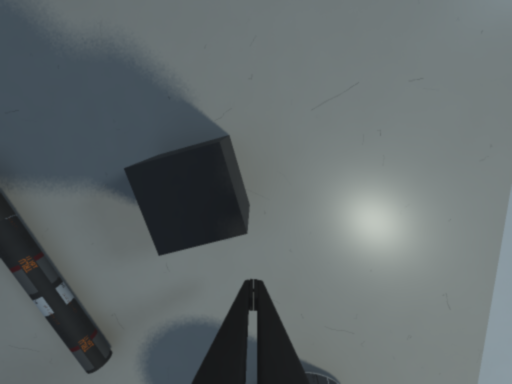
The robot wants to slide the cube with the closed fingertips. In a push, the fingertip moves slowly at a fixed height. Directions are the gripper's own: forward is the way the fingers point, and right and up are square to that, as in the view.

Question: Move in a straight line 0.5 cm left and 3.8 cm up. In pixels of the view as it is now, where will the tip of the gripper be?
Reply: (243, 206)

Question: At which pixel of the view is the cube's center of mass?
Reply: (197, 189)

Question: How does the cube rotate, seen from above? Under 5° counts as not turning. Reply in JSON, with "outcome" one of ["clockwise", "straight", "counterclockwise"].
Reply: {"outcome": "counterclockwise"}
